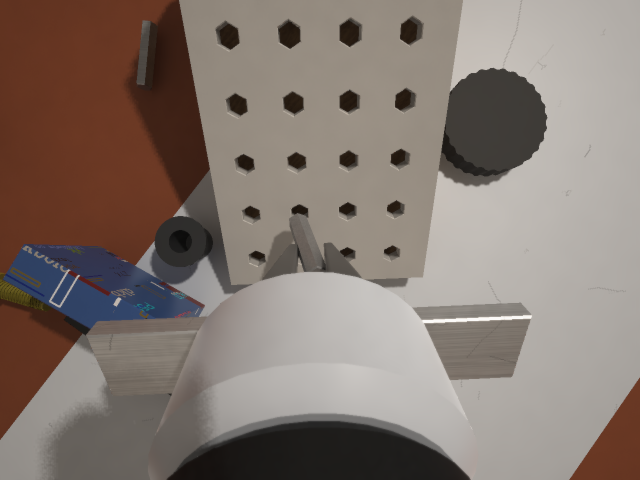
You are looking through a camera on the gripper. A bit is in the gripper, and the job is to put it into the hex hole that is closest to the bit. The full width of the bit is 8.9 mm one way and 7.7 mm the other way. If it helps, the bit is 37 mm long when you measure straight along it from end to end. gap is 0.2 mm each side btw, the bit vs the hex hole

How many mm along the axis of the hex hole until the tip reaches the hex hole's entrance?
9 mm

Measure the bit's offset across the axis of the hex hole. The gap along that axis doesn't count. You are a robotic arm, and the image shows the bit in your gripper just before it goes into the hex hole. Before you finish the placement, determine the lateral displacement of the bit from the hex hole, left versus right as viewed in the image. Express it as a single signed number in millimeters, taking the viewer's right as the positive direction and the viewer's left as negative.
-1 mm

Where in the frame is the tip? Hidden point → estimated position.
(297, 220)

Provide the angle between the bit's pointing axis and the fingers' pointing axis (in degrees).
16.4

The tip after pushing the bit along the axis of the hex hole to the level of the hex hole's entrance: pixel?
(298, 212)

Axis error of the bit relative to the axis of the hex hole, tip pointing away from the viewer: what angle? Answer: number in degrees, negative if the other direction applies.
-8.4

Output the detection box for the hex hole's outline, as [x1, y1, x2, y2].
[290, 204, 308, 221]

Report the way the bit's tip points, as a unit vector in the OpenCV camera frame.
[-0.25, -0.60, 0.76]

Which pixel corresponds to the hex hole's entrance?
(299, 213)

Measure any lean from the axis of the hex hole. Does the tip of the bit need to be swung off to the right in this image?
Yes.

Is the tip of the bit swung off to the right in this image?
No.

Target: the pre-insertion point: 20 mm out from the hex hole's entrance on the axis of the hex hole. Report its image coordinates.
(298, 233)

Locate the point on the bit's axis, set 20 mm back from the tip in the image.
(307, 248)
